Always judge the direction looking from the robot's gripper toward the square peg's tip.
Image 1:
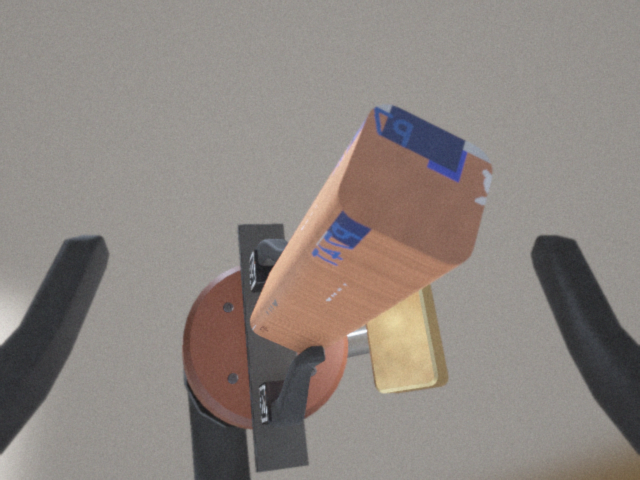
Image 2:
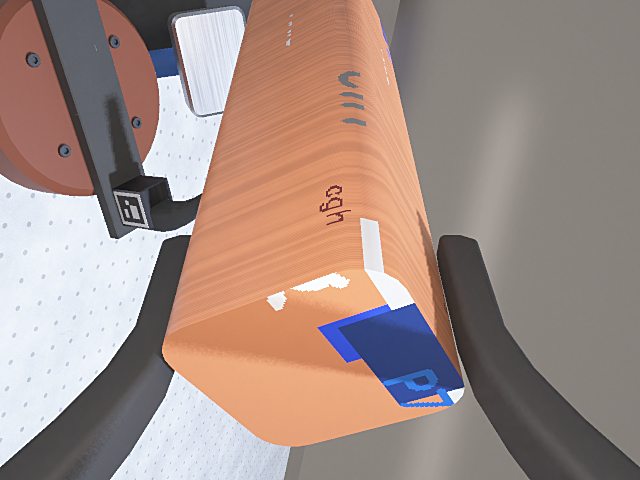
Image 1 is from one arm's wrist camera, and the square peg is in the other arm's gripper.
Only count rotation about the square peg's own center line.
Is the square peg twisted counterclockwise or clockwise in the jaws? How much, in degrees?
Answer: 28° counterclockwise

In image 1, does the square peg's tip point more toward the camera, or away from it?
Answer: toward
